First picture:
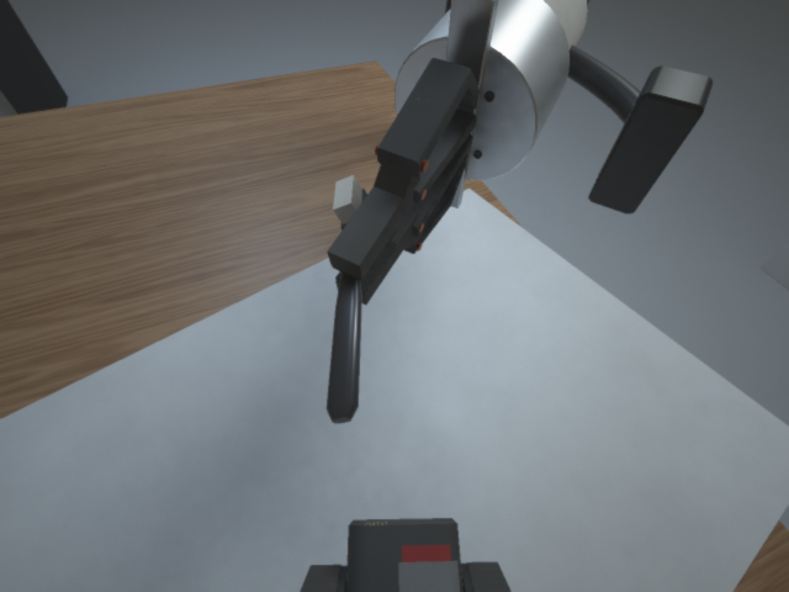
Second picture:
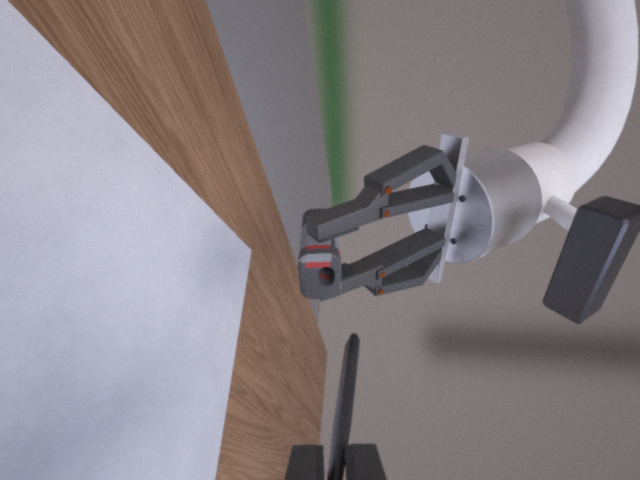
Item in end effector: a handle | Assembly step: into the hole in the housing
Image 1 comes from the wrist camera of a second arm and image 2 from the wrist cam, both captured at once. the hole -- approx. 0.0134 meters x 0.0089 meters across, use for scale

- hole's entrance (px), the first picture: (408, 518)
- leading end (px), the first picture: (341, 420)
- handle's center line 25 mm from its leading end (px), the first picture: (346, 349)
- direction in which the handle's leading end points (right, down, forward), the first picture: [0.02, 0.76, -0.65]
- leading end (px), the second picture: (353, 337)
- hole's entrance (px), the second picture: (326, 276)
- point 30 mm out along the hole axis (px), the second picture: (327, 316)
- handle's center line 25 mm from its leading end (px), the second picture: (347, 380)
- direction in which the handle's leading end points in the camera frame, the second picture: [0.19, -0.53, 0.83]
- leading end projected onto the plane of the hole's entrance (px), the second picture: (349, 302)
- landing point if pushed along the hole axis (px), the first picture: (336, 520)

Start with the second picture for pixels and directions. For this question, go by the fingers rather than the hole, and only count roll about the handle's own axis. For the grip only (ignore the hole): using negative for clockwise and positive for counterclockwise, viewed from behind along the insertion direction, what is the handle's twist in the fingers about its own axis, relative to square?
-21.8°

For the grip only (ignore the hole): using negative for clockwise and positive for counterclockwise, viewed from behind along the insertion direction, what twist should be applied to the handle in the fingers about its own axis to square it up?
21.8°

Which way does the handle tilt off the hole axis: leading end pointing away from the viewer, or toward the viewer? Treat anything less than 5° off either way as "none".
none

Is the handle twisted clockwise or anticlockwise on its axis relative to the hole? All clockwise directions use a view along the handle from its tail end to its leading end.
clockwise

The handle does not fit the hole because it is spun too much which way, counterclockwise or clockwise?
clockwise

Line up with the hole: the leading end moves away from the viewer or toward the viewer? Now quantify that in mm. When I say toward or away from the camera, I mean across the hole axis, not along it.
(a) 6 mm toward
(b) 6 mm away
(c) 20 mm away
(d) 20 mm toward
d

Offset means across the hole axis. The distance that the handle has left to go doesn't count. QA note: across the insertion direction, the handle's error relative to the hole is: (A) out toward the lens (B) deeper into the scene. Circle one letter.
B

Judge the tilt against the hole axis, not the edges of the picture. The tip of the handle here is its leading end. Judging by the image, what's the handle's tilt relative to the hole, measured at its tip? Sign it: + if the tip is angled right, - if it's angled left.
10.9°

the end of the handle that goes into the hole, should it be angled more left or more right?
left
